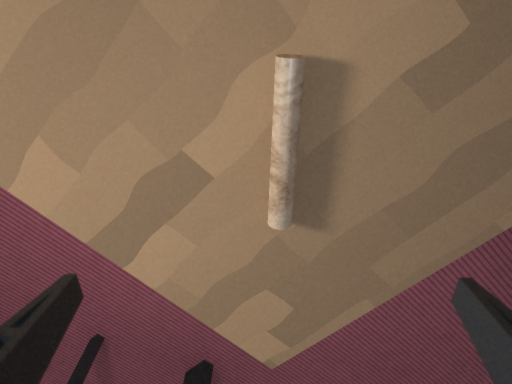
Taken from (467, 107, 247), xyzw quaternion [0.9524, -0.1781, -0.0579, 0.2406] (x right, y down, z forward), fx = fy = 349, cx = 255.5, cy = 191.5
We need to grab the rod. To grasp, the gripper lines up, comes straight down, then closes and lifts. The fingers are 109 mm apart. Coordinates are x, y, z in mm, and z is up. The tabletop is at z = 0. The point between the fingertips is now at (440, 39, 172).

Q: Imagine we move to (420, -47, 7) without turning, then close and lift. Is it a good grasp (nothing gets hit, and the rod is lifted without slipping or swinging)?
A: Yes.
